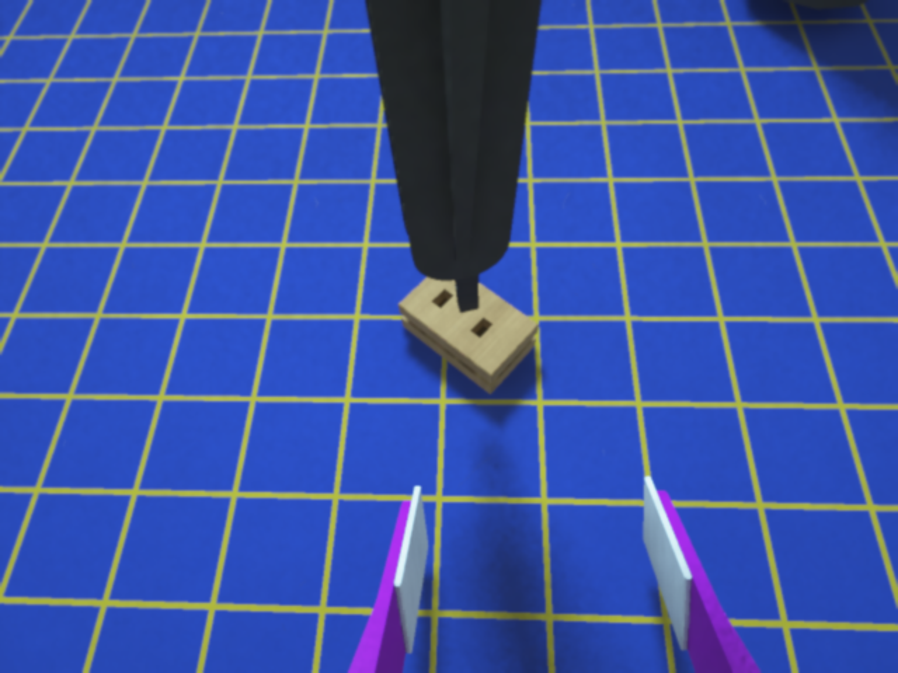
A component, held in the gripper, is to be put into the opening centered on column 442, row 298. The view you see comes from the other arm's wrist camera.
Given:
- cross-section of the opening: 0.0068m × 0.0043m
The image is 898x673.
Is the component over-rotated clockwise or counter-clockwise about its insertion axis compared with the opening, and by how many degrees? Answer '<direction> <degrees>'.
clockwise 36

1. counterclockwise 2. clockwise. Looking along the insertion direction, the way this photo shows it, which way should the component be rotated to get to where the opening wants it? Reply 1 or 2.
1

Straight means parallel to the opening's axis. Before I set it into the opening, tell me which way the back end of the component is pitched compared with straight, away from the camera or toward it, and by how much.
Toward the camera by 4°

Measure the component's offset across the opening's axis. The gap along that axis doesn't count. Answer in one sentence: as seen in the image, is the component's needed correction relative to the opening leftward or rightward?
Its needed correction is leftward.

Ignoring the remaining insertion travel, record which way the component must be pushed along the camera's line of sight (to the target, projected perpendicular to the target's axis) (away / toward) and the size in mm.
Away, 16 mm
